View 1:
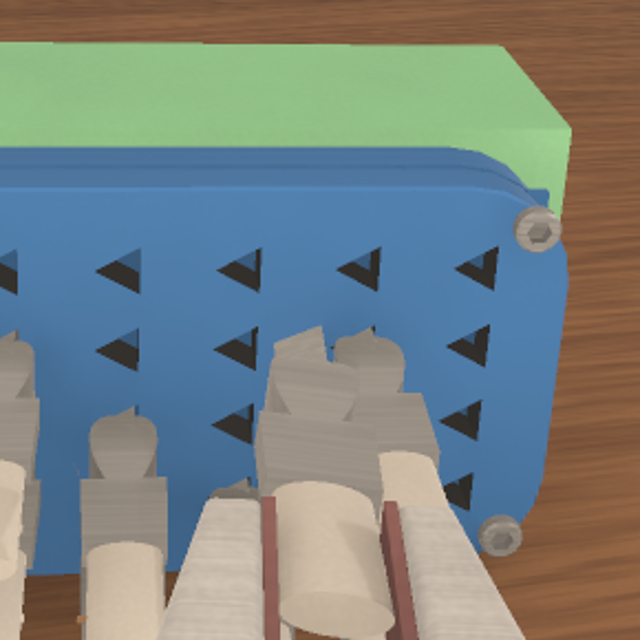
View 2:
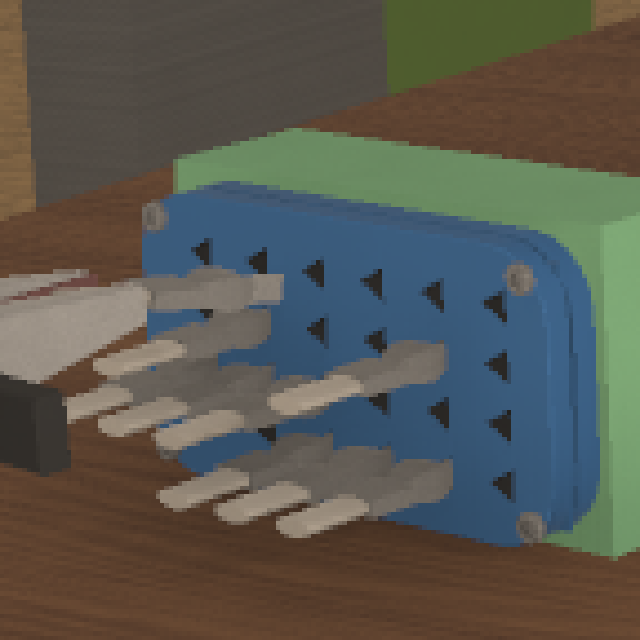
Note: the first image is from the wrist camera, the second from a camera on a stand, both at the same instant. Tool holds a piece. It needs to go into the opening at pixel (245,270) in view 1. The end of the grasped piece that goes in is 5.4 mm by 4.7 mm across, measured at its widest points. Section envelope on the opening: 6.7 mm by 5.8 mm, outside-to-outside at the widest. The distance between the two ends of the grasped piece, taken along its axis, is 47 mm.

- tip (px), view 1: [302, 346]
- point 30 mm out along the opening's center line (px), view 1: [272, 406]
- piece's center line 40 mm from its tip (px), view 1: [329, 556]
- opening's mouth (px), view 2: [375, 283]
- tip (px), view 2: [277, 284]
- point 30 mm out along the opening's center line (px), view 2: [261, 318]
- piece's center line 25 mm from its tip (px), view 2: [168, 293]
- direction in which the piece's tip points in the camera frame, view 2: [0.71, -0.01, 0.70]
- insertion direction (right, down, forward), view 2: [0.65, -0.16, 0.75]
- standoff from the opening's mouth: 28.6 mm
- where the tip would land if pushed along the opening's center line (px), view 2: [385, 252]
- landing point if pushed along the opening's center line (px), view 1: [272, 224]
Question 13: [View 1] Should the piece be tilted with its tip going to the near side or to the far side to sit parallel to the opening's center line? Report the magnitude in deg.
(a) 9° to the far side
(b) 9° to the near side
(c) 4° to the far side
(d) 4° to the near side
b
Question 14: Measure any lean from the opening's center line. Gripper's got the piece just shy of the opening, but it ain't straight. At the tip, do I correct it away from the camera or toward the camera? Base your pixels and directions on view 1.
Toward
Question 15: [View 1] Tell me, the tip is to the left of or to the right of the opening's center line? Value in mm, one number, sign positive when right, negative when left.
4.6
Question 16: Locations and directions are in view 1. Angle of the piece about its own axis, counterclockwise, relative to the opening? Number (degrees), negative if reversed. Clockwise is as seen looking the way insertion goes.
-6
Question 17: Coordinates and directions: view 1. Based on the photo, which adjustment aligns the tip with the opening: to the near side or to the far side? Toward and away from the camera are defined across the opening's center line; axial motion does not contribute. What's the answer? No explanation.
far side
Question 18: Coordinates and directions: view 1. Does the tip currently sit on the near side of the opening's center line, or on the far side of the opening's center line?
near side
